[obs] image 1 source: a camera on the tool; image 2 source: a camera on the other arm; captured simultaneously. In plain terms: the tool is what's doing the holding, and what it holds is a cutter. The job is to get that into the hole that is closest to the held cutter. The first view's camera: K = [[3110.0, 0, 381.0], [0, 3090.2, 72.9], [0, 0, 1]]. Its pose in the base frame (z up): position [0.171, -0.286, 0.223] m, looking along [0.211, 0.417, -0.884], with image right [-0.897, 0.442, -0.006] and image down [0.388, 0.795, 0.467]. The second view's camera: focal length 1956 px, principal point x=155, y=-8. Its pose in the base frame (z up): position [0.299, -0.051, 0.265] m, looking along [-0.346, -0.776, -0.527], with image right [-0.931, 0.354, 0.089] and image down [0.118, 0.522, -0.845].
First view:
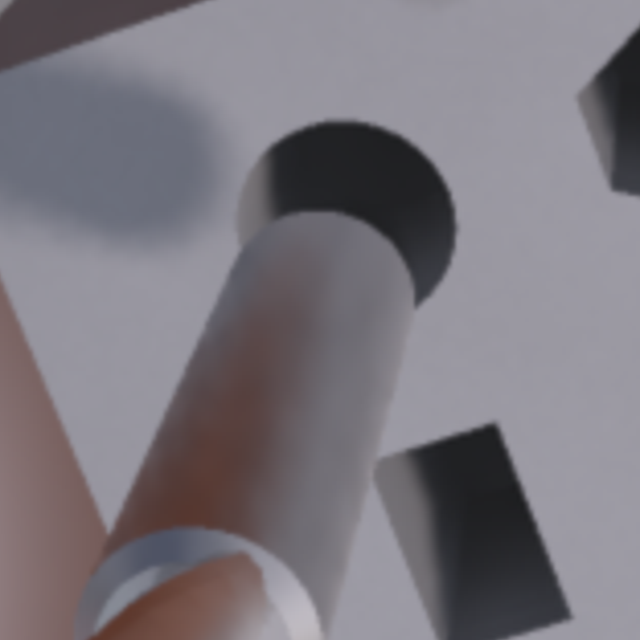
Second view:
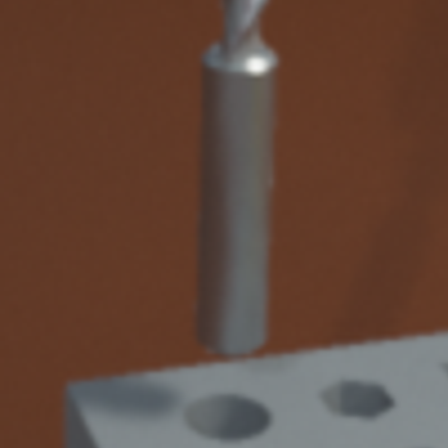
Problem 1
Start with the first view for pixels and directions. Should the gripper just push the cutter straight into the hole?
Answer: Yes. It's lined up and straight, so guide it straight in.
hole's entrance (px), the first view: x=346, y=226
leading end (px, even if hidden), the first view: x=322, y=295
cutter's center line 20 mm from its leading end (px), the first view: x=266, y=451
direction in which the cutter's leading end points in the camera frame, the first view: [0.10, -0.26, 0.96]
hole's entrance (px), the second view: x=227, y=417
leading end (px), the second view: x=230, y=341
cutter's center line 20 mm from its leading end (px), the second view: x=235, y=198
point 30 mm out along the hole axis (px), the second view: x=235, y=204
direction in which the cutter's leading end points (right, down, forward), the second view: [-0.02, 0.95, 0.32]
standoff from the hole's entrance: 11 mm
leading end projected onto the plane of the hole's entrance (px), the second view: x=227, y=417
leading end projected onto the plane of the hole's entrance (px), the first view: x=346, y=226
